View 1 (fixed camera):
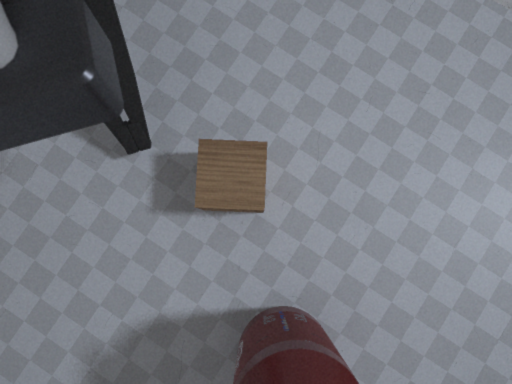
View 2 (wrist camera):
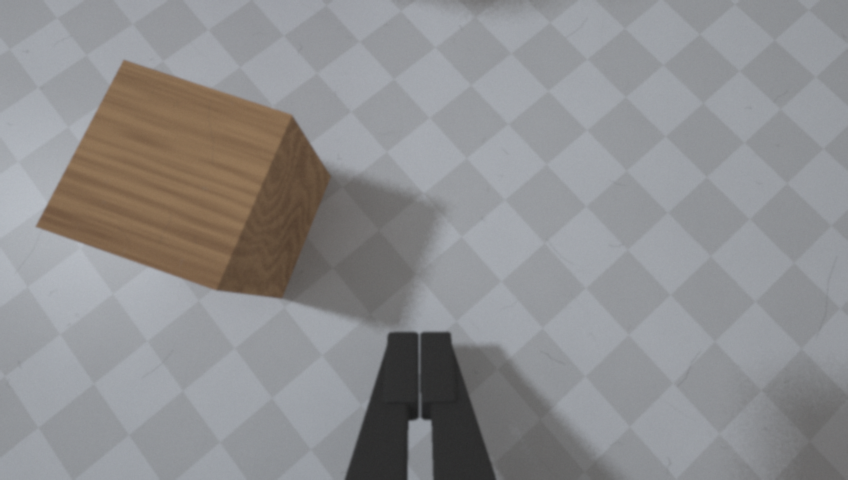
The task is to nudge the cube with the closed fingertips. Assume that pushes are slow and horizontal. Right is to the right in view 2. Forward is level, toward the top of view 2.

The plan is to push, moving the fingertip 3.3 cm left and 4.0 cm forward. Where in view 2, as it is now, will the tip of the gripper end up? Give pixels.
(292, 184)

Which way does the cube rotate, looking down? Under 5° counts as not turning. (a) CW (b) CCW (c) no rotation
b
